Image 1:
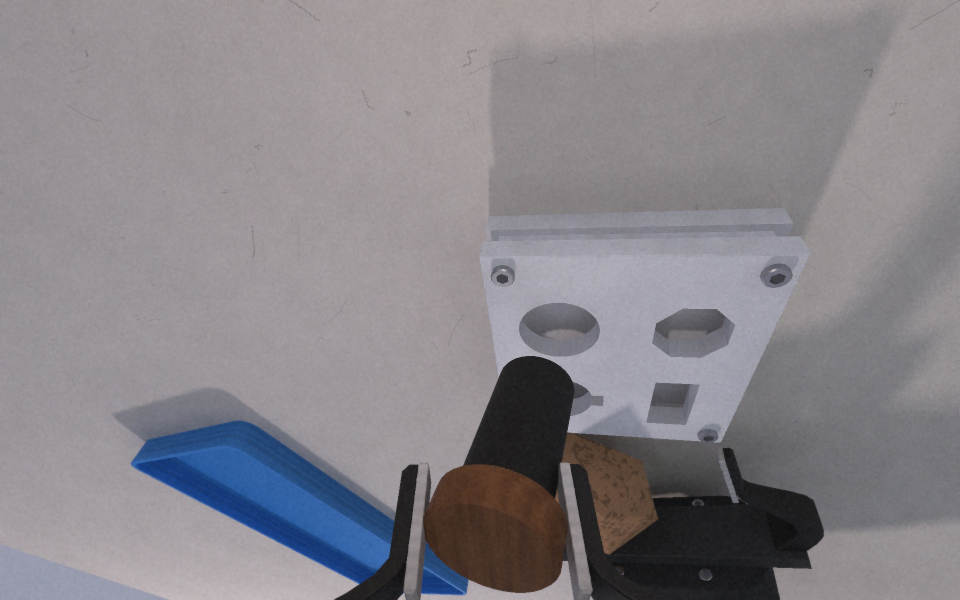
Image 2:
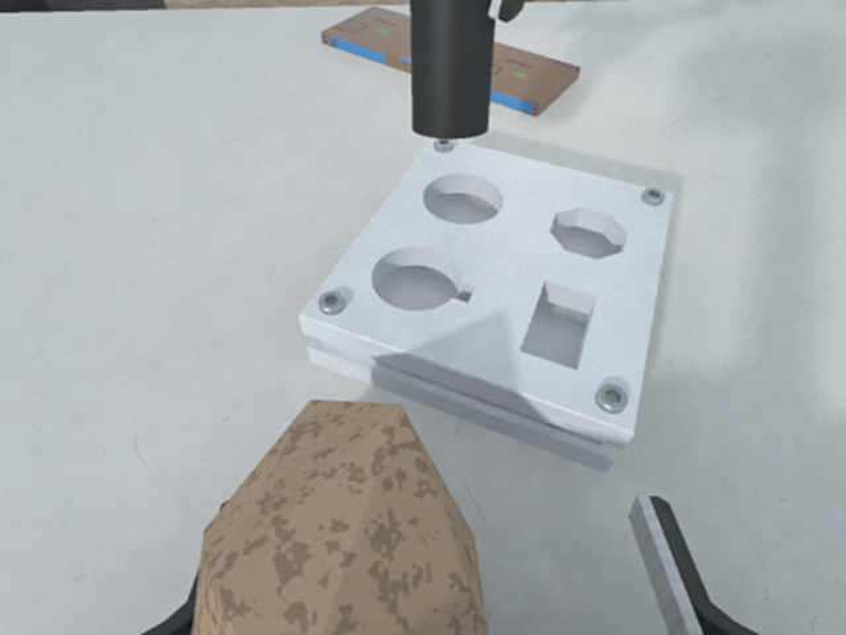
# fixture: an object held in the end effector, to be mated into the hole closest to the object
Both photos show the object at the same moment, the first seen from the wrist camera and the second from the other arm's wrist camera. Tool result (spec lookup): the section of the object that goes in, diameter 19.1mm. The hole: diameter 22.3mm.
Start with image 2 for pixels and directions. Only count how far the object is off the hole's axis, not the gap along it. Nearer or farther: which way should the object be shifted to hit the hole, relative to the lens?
Nearer
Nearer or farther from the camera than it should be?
farther
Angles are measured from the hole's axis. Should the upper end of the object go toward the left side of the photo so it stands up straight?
No
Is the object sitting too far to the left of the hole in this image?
Yes
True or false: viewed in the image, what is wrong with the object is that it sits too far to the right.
False
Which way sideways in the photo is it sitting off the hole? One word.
left
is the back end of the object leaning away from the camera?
yes
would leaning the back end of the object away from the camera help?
no
